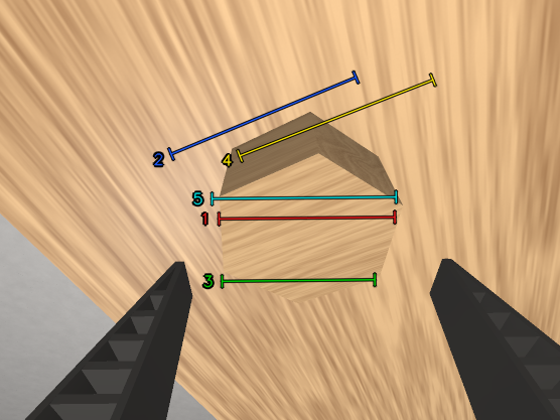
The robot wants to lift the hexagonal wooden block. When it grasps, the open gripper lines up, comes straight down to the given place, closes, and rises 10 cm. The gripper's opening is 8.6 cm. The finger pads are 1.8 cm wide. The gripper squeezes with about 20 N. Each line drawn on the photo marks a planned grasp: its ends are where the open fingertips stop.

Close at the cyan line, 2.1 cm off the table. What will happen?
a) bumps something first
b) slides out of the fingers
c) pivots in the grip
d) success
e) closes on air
d
